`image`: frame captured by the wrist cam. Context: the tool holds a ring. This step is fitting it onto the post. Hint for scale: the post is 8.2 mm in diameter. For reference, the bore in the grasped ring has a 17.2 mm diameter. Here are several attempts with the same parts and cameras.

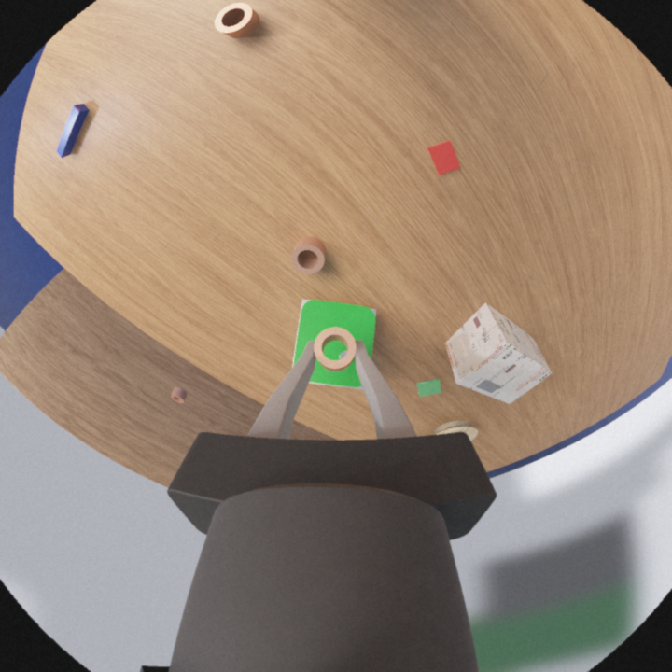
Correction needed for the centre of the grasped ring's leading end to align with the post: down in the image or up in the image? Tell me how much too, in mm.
0.9 mm down

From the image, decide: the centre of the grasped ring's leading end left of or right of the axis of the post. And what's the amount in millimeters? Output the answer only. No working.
9.8 mm left

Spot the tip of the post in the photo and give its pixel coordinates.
(345, 355)

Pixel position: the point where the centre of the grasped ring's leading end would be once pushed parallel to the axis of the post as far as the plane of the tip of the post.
(333, 354)

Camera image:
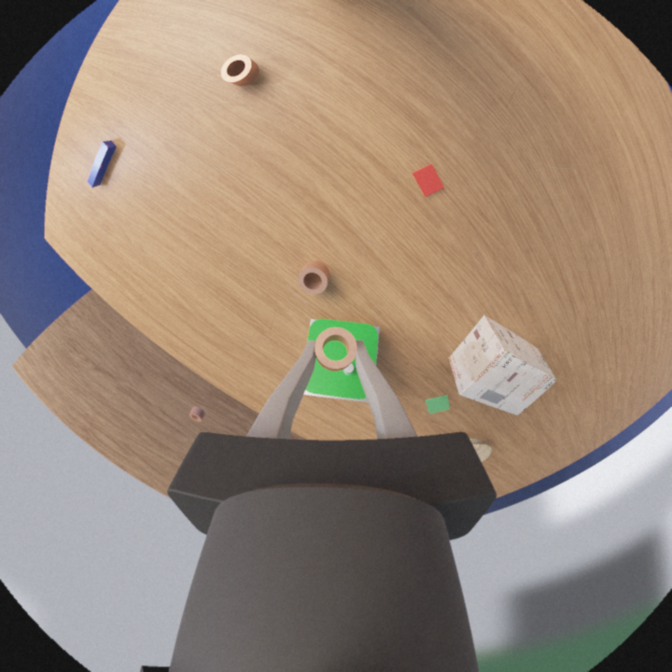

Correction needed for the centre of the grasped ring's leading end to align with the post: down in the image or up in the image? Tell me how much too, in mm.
4.9 mm down

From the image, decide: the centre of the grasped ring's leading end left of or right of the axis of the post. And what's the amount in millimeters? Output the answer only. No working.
10.7 mm left

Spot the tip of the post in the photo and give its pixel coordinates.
(348, 367)

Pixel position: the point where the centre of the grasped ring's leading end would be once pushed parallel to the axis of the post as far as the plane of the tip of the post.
(336, 362)

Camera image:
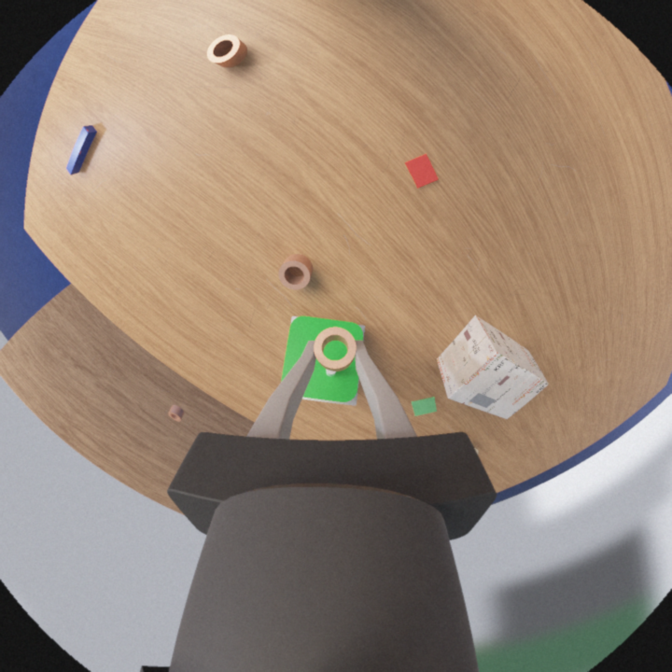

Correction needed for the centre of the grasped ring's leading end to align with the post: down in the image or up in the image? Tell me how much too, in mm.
8.4 mm down

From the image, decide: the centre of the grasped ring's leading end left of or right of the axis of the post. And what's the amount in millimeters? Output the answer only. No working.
2.4 mm right

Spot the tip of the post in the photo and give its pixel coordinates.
(331, 369)

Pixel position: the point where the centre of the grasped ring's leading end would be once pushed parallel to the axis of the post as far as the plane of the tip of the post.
(334, 358)

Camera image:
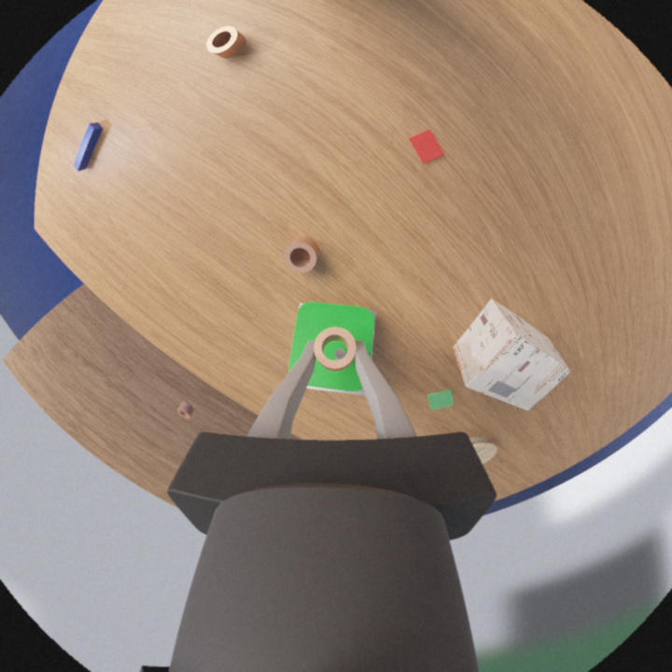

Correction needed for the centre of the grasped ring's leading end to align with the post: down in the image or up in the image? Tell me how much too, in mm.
1.7 mm up

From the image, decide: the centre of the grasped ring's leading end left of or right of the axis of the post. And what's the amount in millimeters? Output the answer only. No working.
2.9 mm left

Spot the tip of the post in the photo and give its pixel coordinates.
(340, 353)

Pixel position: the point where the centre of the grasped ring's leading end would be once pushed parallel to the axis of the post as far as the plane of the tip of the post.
(336, 356)

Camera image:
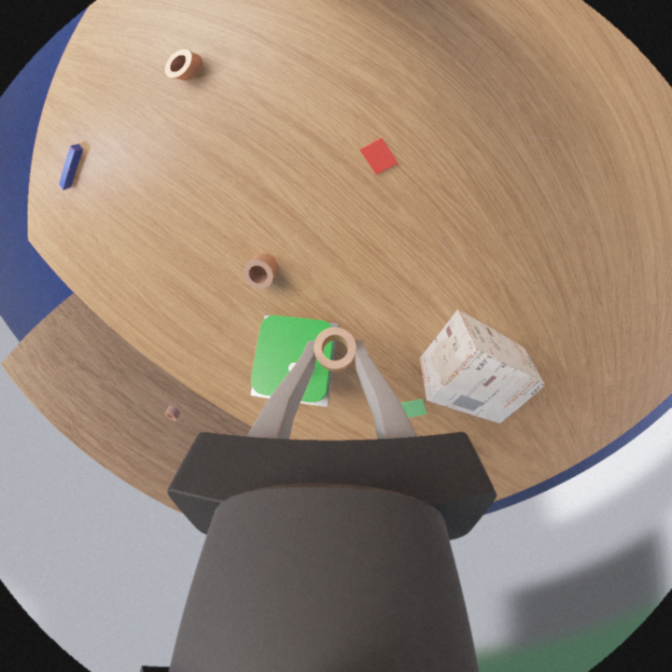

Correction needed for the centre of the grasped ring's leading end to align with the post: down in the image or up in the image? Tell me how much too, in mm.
8.4 mm down

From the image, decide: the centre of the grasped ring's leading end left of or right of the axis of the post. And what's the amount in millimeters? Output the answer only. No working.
33.5 mm right

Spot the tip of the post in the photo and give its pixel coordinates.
(293, 368)

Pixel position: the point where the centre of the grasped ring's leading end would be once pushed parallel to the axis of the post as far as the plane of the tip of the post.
(336, 357)

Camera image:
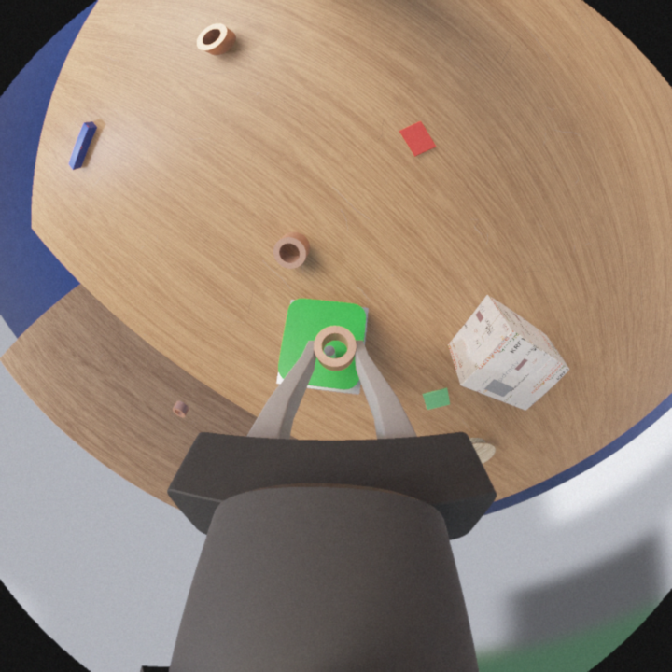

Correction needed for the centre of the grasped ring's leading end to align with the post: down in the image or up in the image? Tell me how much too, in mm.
3.0 mm up

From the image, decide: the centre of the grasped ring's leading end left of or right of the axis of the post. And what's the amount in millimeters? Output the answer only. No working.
4.9 mm right

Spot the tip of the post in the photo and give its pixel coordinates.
(329, 350)

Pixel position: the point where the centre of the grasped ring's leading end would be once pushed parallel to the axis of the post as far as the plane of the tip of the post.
(336, 354)

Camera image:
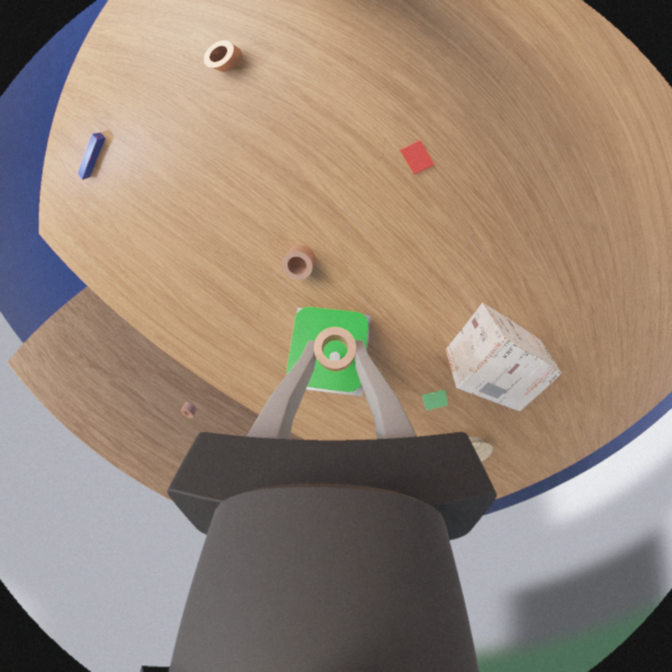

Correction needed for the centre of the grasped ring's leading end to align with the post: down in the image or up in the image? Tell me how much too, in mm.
1.5 mm up

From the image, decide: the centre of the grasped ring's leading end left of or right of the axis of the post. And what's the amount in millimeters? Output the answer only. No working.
1.7 mm right

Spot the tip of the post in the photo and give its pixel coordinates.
(334, 356)

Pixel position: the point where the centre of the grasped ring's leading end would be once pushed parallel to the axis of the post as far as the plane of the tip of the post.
(336, 358)

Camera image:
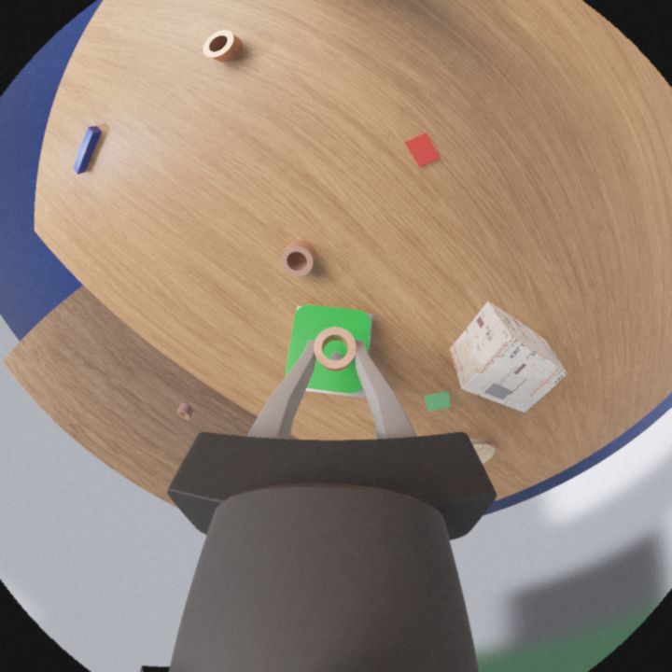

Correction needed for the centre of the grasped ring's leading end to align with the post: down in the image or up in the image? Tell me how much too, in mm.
0.0 mm

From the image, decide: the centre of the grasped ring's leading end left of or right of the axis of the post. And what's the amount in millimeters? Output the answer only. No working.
0.0 mm

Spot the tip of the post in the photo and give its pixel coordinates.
(336, 356)

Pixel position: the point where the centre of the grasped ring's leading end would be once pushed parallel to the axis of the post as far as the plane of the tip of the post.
(336, 356)
